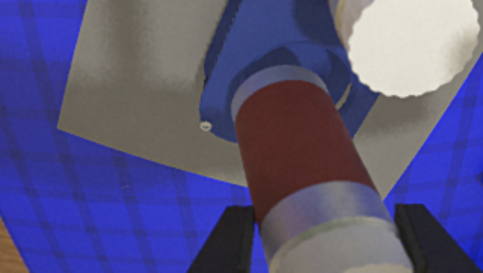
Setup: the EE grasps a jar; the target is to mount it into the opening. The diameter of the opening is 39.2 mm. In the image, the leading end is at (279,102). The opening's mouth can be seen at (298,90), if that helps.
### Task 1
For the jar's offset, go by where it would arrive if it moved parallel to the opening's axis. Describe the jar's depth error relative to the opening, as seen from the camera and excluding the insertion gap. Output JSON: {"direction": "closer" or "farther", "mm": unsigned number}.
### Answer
{"direction": "closer", "mm": 2}

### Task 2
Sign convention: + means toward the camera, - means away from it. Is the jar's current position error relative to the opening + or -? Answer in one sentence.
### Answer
The error is +.

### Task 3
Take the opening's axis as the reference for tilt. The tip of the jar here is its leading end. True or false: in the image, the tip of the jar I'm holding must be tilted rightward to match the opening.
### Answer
True

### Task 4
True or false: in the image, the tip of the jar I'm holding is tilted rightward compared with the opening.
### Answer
False

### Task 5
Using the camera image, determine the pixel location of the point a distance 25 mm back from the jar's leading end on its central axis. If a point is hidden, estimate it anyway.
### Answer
(295,149)

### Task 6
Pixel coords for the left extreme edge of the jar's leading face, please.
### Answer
(237,110)

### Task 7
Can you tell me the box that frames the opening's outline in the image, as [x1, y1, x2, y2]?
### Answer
[244, 45, 351, 130]

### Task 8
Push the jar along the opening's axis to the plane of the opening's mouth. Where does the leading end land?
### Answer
(277,87)
